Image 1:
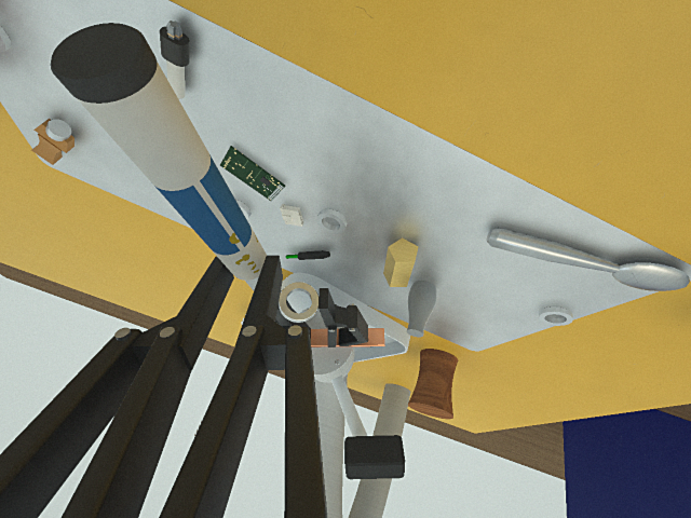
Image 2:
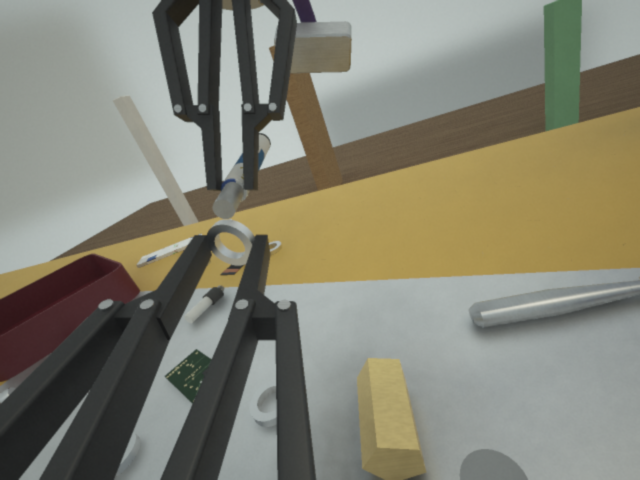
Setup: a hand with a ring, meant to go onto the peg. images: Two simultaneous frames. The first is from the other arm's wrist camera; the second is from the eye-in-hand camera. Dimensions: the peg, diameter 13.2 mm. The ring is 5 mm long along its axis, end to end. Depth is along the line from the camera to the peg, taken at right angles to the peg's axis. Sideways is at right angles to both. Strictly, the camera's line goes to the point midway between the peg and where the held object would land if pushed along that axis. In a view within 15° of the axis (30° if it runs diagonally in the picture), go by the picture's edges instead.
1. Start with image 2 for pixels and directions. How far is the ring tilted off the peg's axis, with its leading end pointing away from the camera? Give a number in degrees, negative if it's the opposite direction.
-7
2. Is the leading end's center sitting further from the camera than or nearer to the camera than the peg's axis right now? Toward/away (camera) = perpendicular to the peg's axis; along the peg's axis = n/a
nearer
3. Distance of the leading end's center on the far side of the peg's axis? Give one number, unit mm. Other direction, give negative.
-7.9
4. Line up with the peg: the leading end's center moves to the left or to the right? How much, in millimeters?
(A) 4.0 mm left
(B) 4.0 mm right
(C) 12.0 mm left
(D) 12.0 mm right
C
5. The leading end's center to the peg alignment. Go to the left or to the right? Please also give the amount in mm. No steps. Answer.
left, 12.0 mm
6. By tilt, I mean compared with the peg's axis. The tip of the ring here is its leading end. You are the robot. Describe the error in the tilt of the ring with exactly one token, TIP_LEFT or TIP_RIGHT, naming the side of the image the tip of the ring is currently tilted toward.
TIP_RIGHT
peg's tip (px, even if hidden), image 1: (262, 281)
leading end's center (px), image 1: (299, 300)
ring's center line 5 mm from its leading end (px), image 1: (298, 302)
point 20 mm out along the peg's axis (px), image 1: (271, 294)
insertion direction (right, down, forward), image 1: [-0.03, -0.42, -0.91]
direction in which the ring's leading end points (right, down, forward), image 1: [0.18, -0.41, -0.90]
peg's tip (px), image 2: (223, 209)
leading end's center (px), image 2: (234, 240)
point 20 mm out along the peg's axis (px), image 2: (213, 228)
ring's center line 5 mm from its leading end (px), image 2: (229, 245)
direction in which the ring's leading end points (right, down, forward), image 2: [0.23, -0.57, 0.79]
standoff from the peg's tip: 31.8 mm
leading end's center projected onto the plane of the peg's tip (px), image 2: (247, 208)
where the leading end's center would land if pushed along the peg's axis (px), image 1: (289, 282)
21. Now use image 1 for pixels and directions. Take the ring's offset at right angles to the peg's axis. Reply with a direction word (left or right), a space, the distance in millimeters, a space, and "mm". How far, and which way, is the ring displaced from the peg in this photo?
right 11.8 mm
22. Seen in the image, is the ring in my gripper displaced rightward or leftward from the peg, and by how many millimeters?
Rightward, 11.8 mm
